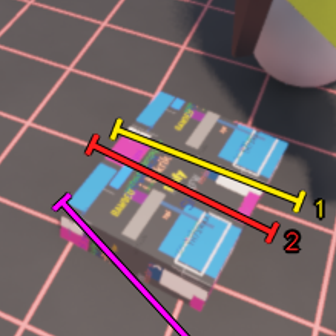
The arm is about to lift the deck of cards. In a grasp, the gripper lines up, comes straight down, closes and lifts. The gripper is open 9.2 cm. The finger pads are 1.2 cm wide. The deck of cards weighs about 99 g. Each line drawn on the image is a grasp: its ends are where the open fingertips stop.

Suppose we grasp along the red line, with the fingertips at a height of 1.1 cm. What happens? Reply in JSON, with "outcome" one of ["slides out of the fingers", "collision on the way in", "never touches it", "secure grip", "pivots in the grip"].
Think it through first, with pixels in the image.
Open fingertips: [92, 144] and [272, 232]
Way in: clear.
The fingers overlap it by 0.8 cm from their tips.
Width at the pads: 6.7 cm
Once gripped, the pads press on it head-on.
Weight: about 99 g
Center of mass: [177, 188], 0.1 cm horizontally from the middle of where it's gripped
The pads can hold that.
Answer: {"outcome": "secure grip"}
